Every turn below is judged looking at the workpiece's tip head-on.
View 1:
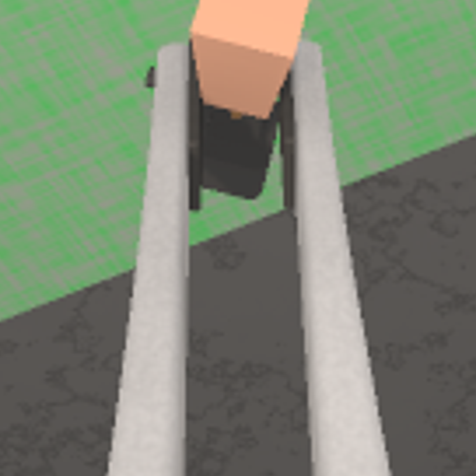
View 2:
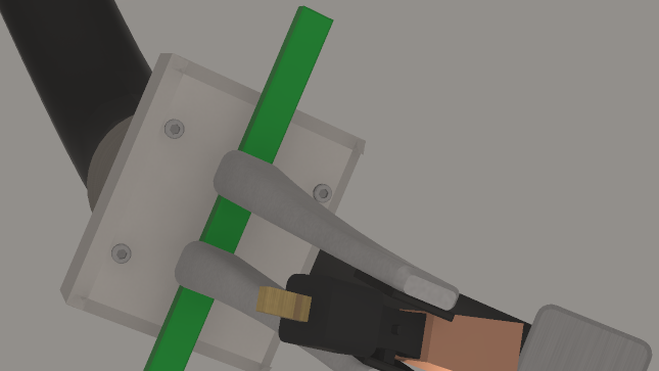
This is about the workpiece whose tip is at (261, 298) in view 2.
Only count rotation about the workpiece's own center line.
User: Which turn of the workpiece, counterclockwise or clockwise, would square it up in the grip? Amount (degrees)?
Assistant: Clockwise, 15.8°
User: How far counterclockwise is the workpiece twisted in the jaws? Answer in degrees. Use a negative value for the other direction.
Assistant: 15.8
